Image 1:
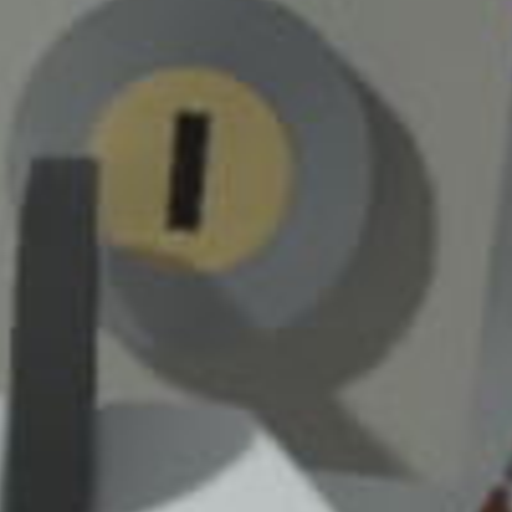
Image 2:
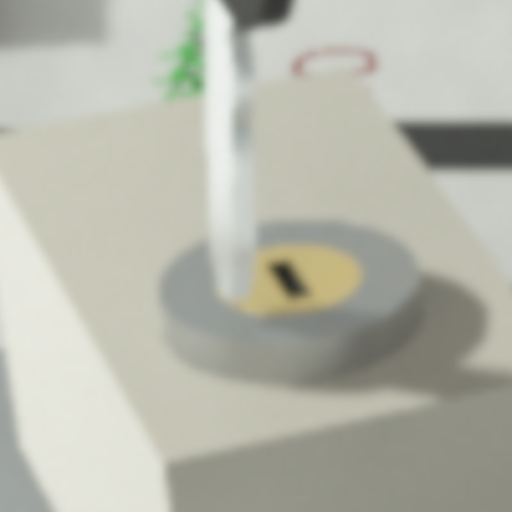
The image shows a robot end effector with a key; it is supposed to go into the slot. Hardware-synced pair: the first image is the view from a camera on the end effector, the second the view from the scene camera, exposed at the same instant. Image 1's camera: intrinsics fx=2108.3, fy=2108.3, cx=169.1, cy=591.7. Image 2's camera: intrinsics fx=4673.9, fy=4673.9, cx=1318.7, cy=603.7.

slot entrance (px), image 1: (187,172)
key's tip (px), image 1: (85,230)
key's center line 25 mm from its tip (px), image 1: (72,334)
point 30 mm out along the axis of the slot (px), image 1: (158,236)
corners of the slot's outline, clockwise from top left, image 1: (175,109), (211,113), (200,233), (164,229)
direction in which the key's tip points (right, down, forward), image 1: [-0.01, -0.39, 0.92]
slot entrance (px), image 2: (289,279)
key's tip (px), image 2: (234,293)
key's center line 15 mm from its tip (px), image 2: (233,157)
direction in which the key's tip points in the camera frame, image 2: [-0.13, 0.81, 0.57]
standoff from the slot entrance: 2.1 mm
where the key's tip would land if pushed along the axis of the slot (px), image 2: (236,313)
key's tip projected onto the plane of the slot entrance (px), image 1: (89,226)

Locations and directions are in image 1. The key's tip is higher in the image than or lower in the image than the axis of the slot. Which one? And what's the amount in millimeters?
lower, 3.7 mm

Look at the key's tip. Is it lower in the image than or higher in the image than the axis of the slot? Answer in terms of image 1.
lower

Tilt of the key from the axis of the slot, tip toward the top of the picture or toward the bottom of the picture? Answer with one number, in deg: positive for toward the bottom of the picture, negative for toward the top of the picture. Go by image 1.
-5

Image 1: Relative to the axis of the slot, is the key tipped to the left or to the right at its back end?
right

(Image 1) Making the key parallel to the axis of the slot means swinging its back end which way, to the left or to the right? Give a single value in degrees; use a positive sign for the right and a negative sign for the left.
-4

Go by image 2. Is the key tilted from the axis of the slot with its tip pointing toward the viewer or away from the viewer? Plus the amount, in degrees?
away, 4°

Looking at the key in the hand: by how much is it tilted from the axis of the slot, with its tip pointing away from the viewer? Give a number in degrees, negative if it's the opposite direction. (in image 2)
4
